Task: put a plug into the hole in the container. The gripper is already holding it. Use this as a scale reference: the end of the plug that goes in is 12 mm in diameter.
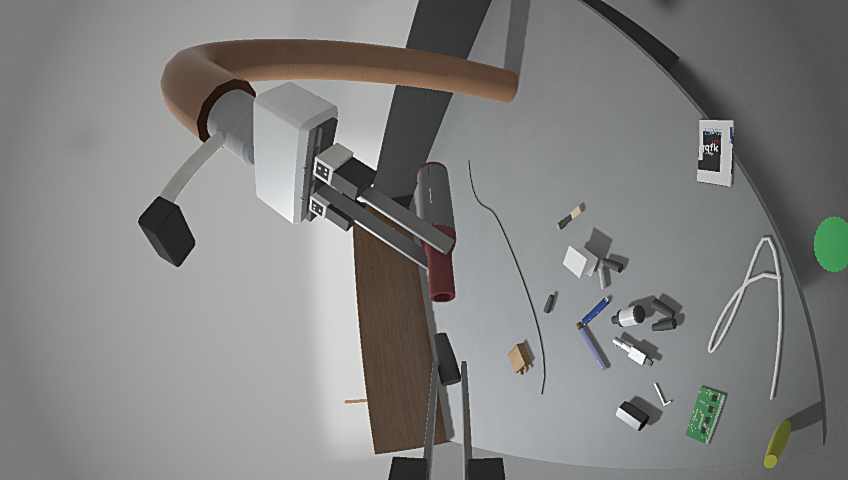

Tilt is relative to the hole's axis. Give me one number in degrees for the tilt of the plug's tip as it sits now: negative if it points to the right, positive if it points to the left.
+10.0°
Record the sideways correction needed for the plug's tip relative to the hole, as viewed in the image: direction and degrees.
Right, 10.0°
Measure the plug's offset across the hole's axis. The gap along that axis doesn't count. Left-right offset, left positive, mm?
3.9 mm
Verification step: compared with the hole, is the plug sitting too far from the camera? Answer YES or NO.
NO
